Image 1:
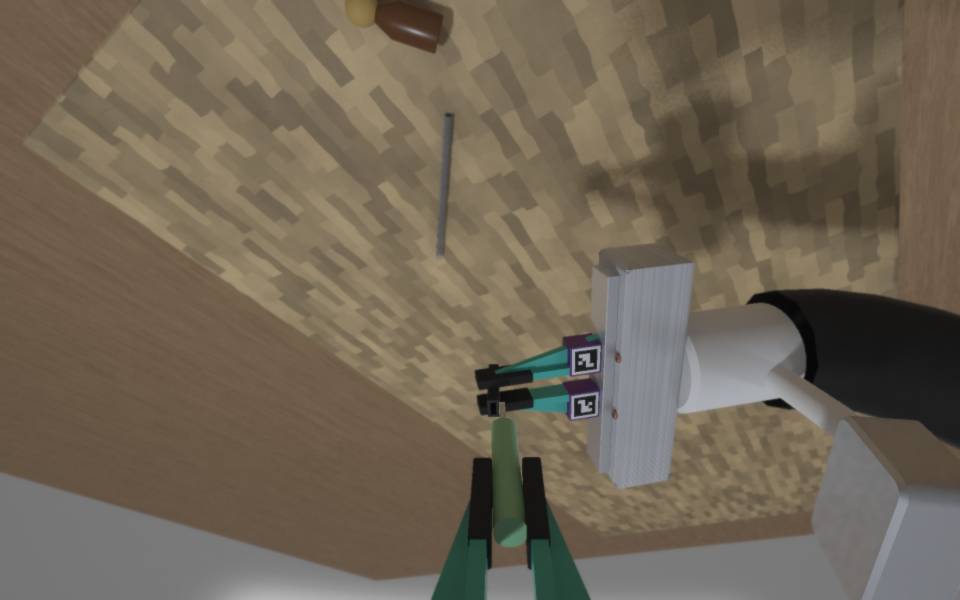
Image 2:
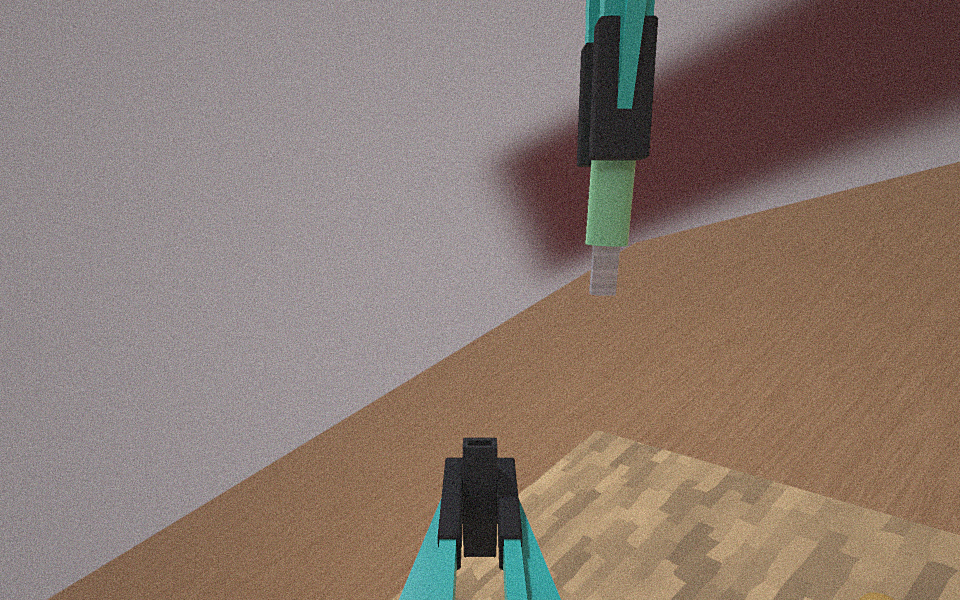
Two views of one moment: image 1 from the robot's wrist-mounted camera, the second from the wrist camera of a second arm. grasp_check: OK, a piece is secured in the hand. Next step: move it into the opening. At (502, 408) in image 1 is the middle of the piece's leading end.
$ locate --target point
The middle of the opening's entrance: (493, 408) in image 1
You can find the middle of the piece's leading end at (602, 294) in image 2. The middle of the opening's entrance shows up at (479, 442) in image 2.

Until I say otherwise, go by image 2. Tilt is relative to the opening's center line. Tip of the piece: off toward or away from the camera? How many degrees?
Away, 2°

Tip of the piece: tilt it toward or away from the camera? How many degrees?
Toward, 2°

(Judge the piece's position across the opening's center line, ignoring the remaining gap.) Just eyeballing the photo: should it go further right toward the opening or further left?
It should go further left.

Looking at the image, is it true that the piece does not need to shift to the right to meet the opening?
Yes

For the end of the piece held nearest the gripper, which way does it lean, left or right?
right

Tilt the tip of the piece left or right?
Right

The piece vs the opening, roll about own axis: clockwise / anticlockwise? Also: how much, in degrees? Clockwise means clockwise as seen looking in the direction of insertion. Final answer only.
clockwise, 1 degree

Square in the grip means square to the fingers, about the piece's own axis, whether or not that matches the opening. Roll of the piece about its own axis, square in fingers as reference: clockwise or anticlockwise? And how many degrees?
0 degrees
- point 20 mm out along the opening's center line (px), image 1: (492, 435)
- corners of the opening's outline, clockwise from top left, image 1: (490, 403), (495, 402), (496, 414), (490, 414)
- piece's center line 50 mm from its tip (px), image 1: (509, 515)
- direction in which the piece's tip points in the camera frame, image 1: [0.01, -0.36, 0.93]
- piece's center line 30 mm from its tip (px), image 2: (612, 173)
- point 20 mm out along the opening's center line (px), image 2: (479, 375)
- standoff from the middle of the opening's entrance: 43.8 mm
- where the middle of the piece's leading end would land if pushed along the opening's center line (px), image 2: (594, 452)
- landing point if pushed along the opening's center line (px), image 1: (501, 352)

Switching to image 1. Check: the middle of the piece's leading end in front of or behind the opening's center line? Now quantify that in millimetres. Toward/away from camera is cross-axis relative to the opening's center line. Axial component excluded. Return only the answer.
in front, 31.6 mm

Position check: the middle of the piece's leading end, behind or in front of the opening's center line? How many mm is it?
in front, 31.6 mm
